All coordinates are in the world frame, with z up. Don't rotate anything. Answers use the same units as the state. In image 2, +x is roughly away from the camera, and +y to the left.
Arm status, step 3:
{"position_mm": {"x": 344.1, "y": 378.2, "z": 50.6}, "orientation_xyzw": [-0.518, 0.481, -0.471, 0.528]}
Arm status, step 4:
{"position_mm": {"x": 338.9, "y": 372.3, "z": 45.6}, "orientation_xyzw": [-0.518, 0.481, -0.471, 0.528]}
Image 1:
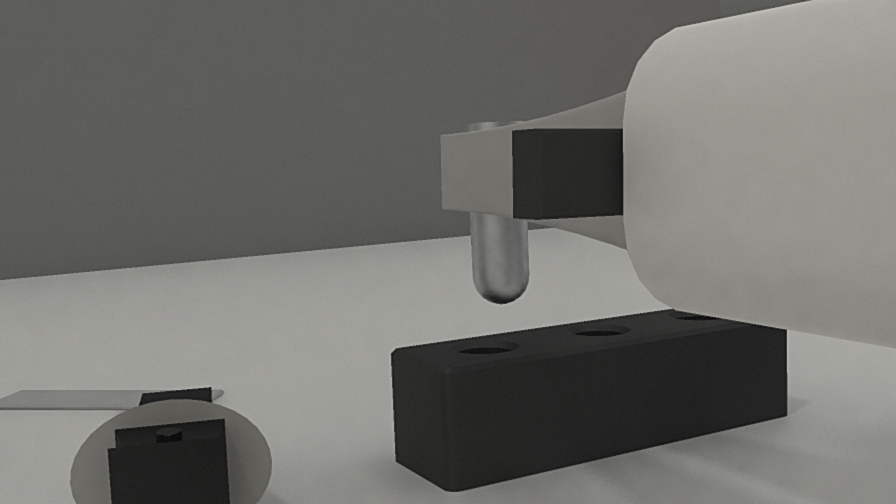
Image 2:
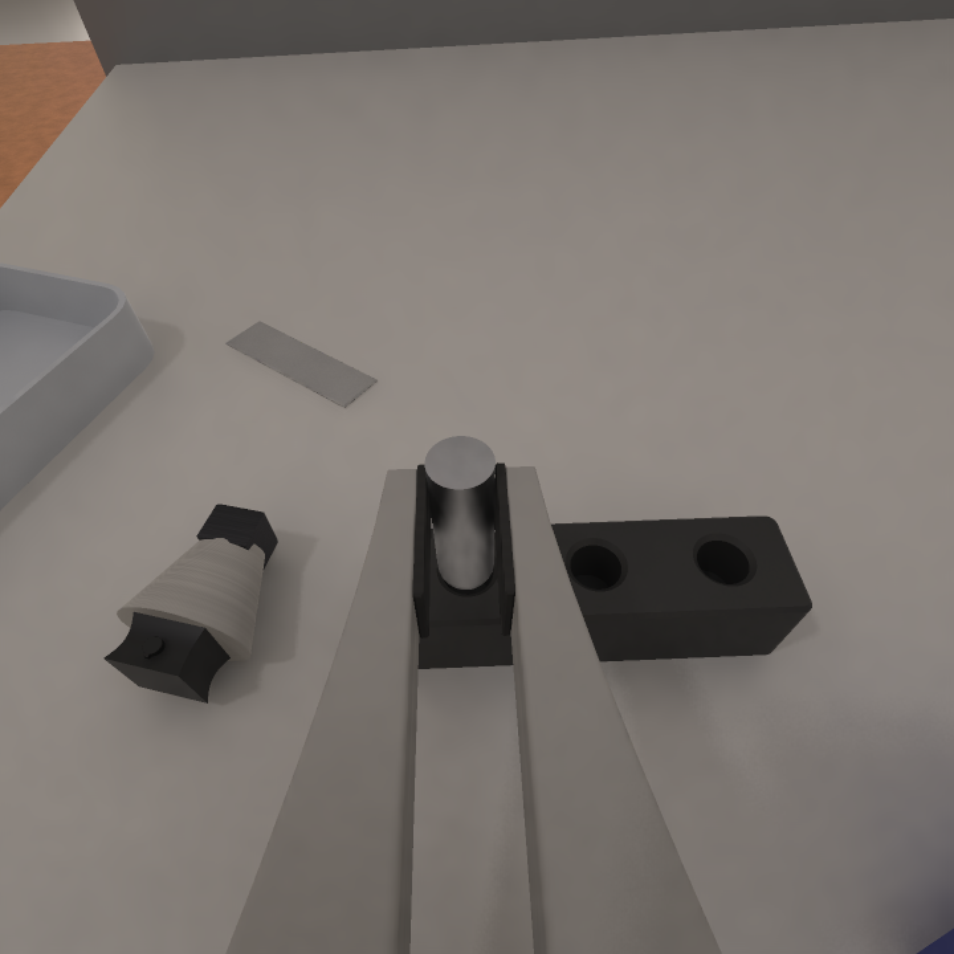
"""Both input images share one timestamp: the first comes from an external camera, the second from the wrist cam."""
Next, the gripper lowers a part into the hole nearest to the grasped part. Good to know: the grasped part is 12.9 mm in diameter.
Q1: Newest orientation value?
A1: [-0.518, 0.481, -0.471, 0.528]
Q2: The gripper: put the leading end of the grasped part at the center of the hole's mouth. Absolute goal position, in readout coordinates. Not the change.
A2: {"x": 347.3, "y": 372.9, "z": 34.2}
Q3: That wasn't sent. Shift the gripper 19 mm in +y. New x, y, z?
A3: {"x": 338.9, "y": 391.3, "z": 45.6}
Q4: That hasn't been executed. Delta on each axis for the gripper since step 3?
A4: {"x": -5.2, "y": -5.9, "z": -5.0}
